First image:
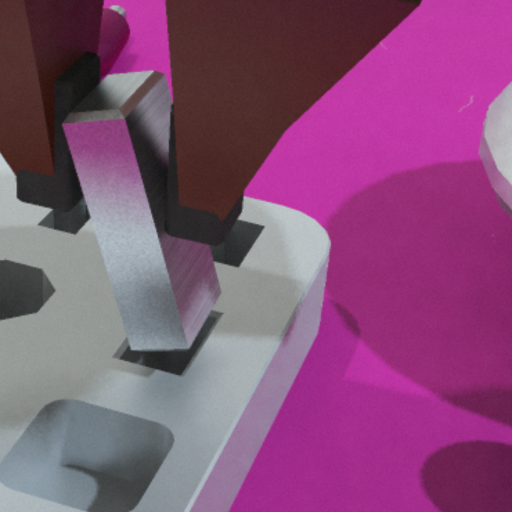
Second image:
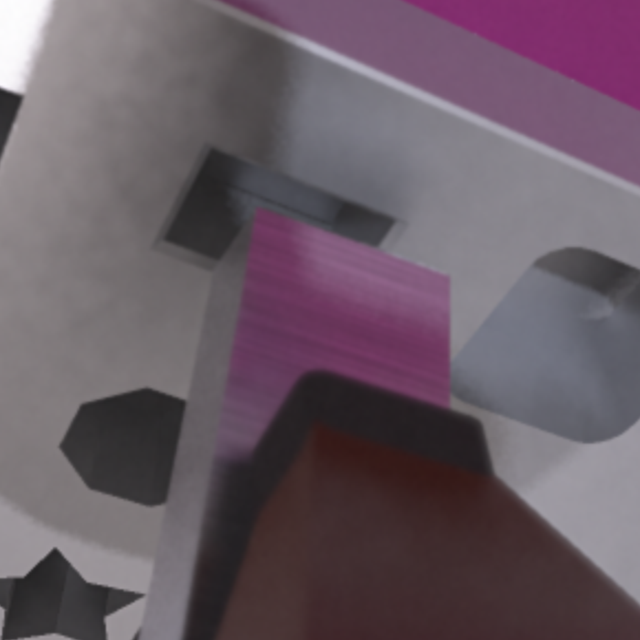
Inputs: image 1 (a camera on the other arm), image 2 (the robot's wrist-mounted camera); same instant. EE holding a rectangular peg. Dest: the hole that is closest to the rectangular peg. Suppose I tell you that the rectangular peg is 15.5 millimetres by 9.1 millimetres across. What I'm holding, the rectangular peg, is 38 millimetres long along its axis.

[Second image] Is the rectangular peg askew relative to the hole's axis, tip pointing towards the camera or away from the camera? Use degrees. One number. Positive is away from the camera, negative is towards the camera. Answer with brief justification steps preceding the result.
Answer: If it were straight, the rectangular peg would be seen about 39° from end-on
It's seen about 55° from end-on
Its tail end leans 55 - 39 = 16° away from the camera, so its tip points towards the camera
Final answer: -16
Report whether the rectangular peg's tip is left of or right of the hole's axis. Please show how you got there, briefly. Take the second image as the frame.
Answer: Tip at [330, 262], hole at [278, 236]
Gap along the axis ≈ 4.5 mm
Pushed straight in, it lands at [327, 227]
Its miss has a component of 49.1 px right
Scale that way ≈ 12.45 px/mm
Offset = 49.1 / 12.45 = 3.9 mm
Final answer: right
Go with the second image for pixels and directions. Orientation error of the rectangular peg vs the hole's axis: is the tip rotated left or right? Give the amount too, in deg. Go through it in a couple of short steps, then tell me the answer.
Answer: Tip at [330, 262]
10 mm back along its center line: [317, 380]
If it were straight, that would be at [337, 356]
The difference has a component of 20.5 px left
At about 14.73 px/mm, that's 20.5 / 14.73 = 1.4 mm
Its tail end leans asin(1.4 / 10) = 8° that way, so its tip points right
Final answer: right, 8°
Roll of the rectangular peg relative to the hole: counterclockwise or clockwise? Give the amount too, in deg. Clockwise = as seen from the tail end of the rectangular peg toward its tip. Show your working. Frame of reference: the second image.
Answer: Across its tip, its midline runs from [248, 233] to [408, 289]
Matched to the hole, that would run from [249, 232] to [406, 291]
So it's rolled about 2° counterclockwise
Final answer: counterclockwise, 2°
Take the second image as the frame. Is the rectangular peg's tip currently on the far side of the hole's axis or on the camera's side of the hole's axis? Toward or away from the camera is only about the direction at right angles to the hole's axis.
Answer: camera's side
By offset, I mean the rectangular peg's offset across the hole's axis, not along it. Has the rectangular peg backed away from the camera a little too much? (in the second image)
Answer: No
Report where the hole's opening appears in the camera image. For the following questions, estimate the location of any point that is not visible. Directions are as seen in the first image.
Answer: [169, 334]
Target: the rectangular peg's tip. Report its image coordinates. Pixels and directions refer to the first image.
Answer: [179, 326]
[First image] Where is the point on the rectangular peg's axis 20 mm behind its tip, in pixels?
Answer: [146, 208]
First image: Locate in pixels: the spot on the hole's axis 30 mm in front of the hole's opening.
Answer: [179, 164]
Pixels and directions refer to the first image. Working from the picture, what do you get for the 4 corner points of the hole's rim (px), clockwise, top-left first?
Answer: [159, 299], [217, 314], [180, 372], [118, 355]
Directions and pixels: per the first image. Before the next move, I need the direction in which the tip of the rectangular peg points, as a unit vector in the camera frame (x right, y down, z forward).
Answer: [0.19, 0.86, 0.48]
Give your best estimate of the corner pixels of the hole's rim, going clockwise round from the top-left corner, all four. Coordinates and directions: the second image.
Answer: [210, 152], [397, 227], [338, 311], [161, 245]
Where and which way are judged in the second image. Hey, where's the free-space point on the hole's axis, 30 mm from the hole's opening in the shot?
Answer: [281, 577]
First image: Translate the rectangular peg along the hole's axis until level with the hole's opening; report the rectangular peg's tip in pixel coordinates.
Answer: [177, 349]
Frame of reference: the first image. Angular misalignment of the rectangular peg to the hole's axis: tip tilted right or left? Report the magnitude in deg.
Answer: right, 17°
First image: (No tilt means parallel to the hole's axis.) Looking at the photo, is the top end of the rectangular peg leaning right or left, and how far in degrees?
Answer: Left, 17°
